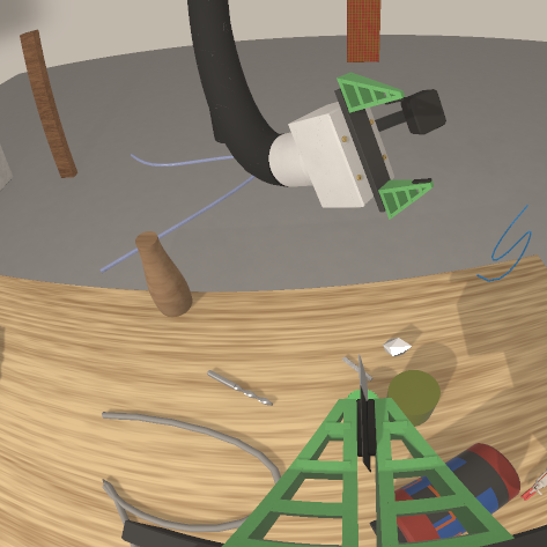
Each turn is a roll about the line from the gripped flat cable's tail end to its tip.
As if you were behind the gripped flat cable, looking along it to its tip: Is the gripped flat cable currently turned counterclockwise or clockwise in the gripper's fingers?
counterclockwise
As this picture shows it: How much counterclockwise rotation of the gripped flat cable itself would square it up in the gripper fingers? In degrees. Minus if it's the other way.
-9
